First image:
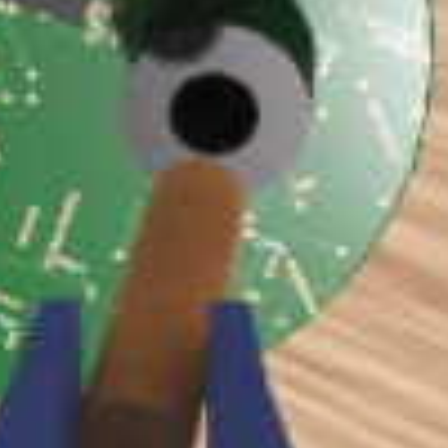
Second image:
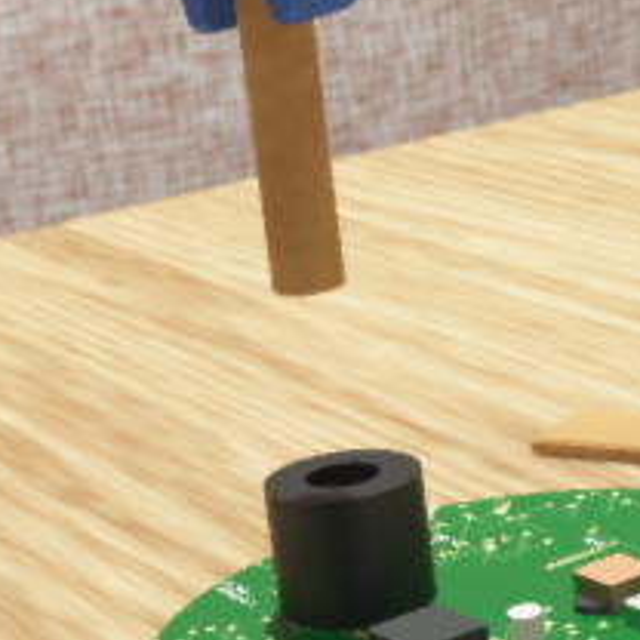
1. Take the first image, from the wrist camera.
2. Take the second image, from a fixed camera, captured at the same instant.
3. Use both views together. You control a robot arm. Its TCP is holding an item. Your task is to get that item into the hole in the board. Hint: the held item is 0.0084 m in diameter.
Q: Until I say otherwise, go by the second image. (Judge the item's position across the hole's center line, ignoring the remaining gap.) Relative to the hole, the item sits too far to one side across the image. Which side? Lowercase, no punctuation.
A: left
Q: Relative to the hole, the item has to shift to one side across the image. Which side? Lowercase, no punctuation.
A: right
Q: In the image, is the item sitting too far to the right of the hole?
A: No
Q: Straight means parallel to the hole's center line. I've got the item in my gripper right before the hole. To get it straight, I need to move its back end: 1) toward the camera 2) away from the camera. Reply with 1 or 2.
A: 2
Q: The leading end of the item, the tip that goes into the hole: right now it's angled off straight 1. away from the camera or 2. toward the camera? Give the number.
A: 1
